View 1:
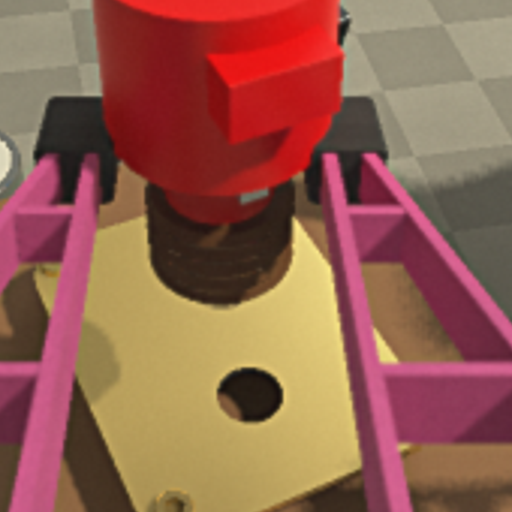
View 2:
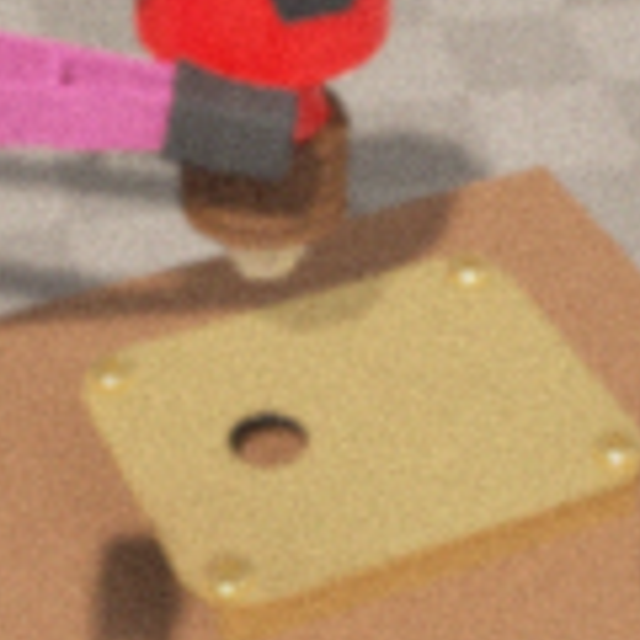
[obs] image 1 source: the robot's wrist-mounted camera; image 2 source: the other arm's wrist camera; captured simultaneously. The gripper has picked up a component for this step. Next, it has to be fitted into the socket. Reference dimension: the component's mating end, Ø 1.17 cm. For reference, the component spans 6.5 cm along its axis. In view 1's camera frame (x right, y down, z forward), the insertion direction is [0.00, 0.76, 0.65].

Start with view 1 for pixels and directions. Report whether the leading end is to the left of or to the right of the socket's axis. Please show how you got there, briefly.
Leading end at [221, 291], socket at [250, 394]
Gap along the axis ≈ 28.6 mm
Pushed straight in, it lands at [220, 395]
Its miss has a component of 29.9 px left
Scale that way ≈ 5.53 px/mm
Offset = 29.9 / 5.53 = 5.4 mm
Answer: left
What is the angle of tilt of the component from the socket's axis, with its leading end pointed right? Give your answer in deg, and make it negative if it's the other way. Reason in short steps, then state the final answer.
Leading end at [221, 291]
50 mm back along its center line: [216, 45]
If it were straight, that would be at [225, 46]
The difference has a component of 9.2 px left
At about 7.44 px/mm, that's 9.2 / 7.44 = 1.2 mm
Its tail end leans asin(1.2 / 50) = 1° that way, so its leading end points right
Answer: 1
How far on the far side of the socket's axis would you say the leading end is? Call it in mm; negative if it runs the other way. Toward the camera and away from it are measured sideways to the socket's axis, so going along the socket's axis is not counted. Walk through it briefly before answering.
View 1: leading end at [221, 291], socket at [250, 394]
View 2: leading end at [264, 260], socket at [267, 439]
Let g be the gap along the axis, d the offset away from view 1's camera, and s the offset to the right in view 1
s ≈ -5.4 mm
In view 1 it looks 16.1 mm out along the axis: 0.58 g + 0.81 d + 0.02 s = 16.1
In view 2 it looks 24.5 mm out along the axis: 0.72 g - 0.05 d - 0.69 s = 24.5
Solving: g = 28.8 mm, d = -0.6 mm
Answer: -0.6
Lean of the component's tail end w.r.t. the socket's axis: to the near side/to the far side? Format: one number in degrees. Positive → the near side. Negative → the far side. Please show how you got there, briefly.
Leading end at [221, 291]
50 mm back along its center line: [216, 45]
If it were straight, that would be at [225, 46]
The difference has a component of 1.1 px to the far side
At about 4.46 px/mm, that's 1.1 / 4.46 = 0.2 mm
Its tail end leans asin(0.2 / 50) = 0° that way
Answer: 0
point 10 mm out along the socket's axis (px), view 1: [251, 360]
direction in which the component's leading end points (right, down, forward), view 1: [0.02, 0.76, 0.65]
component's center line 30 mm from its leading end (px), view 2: [263, 72]
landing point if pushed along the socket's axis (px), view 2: [266, 414]
